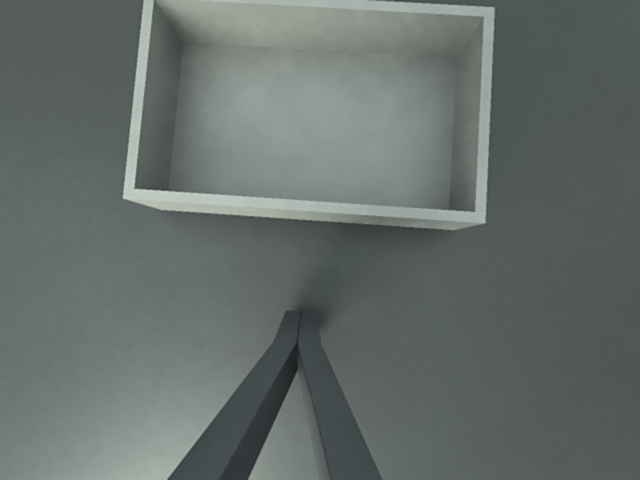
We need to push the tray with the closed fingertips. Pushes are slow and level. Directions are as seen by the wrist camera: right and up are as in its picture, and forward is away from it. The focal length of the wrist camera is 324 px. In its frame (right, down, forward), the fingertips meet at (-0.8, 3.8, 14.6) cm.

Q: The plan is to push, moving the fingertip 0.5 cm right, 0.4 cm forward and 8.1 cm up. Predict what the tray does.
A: It slides along with almost no turn.

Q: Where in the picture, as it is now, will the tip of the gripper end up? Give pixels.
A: (313, 147)

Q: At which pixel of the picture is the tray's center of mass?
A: (312, 123)

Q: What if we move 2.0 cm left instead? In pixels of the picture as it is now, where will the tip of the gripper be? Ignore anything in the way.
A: (258, 324)
